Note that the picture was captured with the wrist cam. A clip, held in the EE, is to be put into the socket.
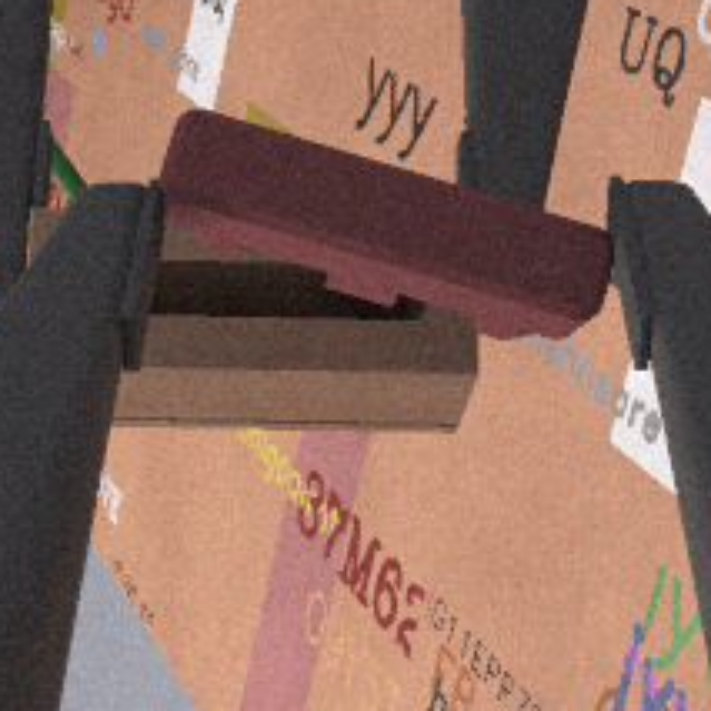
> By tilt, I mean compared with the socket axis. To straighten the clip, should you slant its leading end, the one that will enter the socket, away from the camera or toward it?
toward

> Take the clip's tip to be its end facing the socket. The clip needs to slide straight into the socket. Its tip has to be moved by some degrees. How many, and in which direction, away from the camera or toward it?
11 degrees, toward the camera.

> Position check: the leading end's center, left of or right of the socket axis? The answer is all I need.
right

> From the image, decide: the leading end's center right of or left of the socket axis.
right

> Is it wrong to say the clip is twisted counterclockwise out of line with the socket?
Yes

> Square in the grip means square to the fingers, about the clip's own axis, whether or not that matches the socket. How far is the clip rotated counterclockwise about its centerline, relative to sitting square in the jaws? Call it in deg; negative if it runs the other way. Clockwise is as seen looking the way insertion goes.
-16

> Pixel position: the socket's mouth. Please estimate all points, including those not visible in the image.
(252, 289)

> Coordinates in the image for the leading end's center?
(365, 272)

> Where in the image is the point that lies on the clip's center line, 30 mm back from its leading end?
(387, 217)

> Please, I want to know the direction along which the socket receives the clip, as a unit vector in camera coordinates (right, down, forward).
[-0.07, 0.38, 0.92]

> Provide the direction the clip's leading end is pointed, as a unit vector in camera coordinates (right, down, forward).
[-0.07, 0.19, 0.98]

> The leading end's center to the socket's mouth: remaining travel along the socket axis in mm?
7.1 mm

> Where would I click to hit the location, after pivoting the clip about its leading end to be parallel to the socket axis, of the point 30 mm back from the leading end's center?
(388, 151)

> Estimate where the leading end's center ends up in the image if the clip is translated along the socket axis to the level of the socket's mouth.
(360, 296)
